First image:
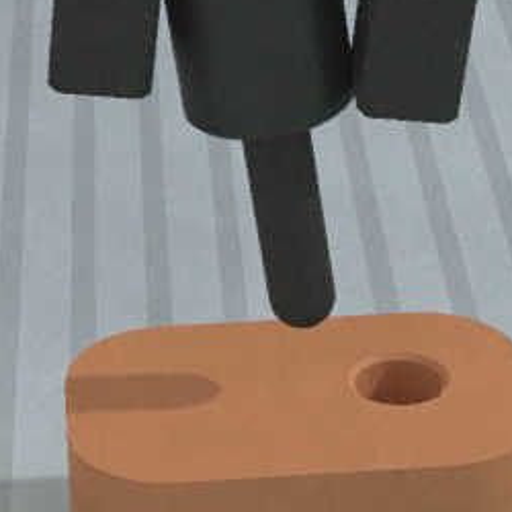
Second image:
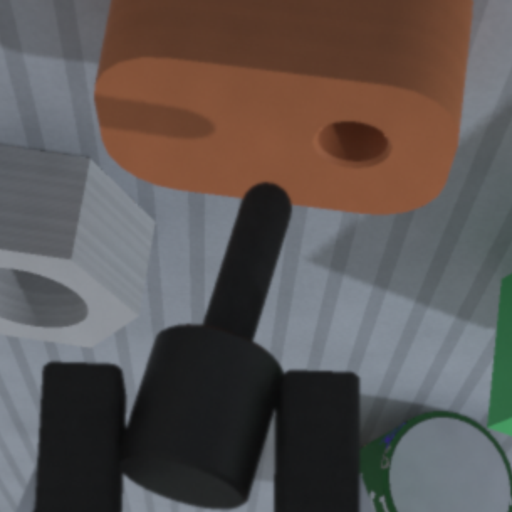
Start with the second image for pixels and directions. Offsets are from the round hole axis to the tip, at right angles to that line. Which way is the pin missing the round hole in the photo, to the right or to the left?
It's missing it to the left.
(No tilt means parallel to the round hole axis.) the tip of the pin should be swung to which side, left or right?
left
